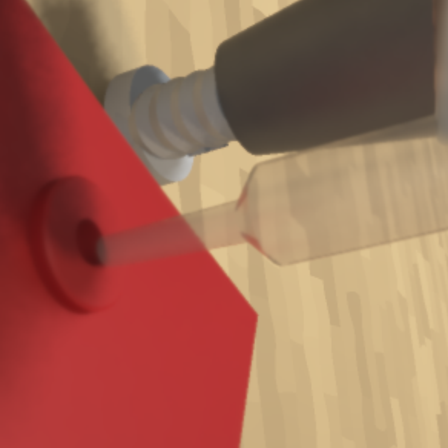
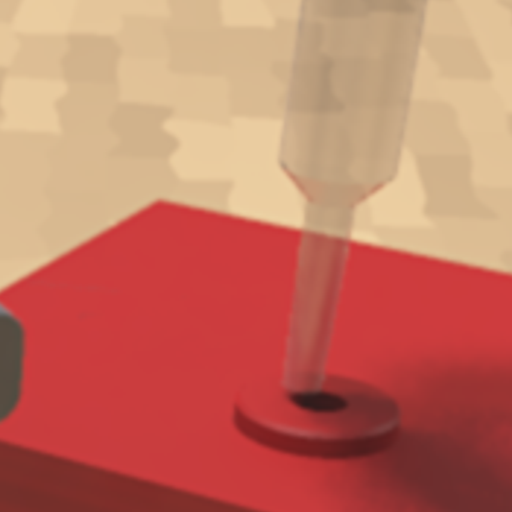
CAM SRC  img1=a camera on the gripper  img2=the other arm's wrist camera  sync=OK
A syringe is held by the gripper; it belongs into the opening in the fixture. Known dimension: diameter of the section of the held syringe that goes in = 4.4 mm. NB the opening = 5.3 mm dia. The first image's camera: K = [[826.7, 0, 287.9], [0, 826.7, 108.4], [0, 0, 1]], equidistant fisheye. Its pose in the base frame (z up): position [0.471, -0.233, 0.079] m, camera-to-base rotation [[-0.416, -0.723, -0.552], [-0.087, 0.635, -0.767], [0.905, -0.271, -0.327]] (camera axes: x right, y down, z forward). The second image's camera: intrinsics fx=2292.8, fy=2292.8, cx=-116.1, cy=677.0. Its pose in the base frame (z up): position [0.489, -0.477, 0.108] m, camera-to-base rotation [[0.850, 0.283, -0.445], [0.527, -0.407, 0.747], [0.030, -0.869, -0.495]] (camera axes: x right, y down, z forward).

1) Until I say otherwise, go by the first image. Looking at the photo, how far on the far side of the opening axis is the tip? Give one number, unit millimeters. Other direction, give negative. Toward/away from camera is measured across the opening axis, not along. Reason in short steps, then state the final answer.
The first image: tip at [107, 251], opening at [90, 242]
The second image: tip at [301, 386], opening at [318, 401]
Let g be the gap along the axis, d the offset away from the first image's camera, and s the offset downward in the first image
s ≈ 1.4 mm
In the first image it looks 1.5 mm out along the axis: 0.82 g + 0.57 d - 0.01 s = 1.5
In the second image it looks -1.7 mm across the axis (right is positive): -0.88 d - 0.47 s = -1.7
Solving: g = 1.0 mm, d = 1.2 mm
=> 1.2

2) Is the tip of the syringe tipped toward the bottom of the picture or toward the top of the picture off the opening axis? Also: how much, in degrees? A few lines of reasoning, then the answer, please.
Tip at [107, 251]
30 mm back along its center line: [363, 192]
If it were straight, that would be at [366, 187]
The difference has a component of 3.9 px toward the bottom of the picture
At about 10.59 px/mm, that's 3.9 / 10.59 = 0.4 mm
Its rear end leans asin(0.4 / 30) = 1° that way, so its tip points toward the top of the picture
=> 1° up

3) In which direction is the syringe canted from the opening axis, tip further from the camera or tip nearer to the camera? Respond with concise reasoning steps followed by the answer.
Tip at [107, 251]
30 mm back along its center line: [363, 192]
If it were straight, that would be at [366, 187]
The difference has a component of 3.5 px nearer to the camera
At about 2.83 px/mm, that's 3.5 / 2.83 = 1.2 mm
Its rear end leans asin(1.2 / 30) = 2° that way, so its tip points further from the camera
=> further
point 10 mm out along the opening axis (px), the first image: [167, 223]
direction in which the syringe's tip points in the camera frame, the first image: [-0.89, 0.26, 0.37]
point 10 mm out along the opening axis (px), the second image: [332, 297]
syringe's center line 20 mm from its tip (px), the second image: [336, 172]
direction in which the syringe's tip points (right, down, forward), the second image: [-0.07, 0.88, 0.47]
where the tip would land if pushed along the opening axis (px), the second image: [300, 396]
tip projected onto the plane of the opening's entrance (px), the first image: [99, 253]

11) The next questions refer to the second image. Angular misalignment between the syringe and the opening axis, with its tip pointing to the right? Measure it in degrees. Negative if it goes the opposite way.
-2

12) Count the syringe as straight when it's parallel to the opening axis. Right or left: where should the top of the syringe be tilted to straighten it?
left

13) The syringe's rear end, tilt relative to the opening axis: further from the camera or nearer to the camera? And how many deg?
2° further

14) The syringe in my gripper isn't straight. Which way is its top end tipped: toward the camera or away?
Away from the camera.
